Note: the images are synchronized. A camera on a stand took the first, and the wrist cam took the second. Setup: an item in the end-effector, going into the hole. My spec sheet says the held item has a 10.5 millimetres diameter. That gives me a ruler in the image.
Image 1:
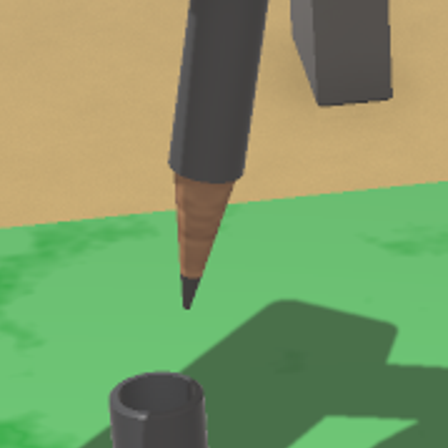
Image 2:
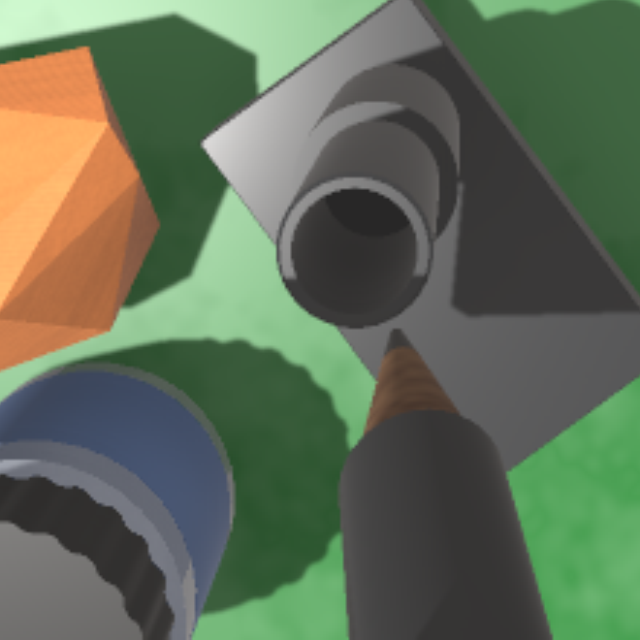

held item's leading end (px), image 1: x=186, y=307
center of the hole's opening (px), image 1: x=156, y=393
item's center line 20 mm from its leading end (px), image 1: x=204, y=176
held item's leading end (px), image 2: x=396, y=334
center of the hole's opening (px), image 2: x=354, y=251
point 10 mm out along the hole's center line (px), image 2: x=344, y=282
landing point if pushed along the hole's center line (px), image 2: x=403, y=290
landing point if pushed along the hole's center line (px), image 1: x=192, y=385

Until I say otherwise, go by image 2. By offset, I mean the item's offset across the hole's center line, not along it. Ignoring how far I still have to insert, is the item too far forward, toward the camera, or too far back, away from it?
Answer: It's too far back.

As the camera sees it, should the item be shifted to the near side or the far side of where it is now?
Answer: the near side

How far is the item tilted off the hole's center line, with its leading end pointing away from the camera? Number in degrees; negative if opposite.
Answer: -7

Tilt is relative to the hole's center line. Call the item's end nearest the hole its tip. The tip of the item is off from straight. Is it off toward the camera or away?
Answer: toward

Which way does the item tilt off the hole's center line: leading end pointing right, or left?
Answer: left

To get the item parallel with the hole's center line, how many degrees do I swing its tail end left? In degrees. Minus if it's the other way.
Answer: 9
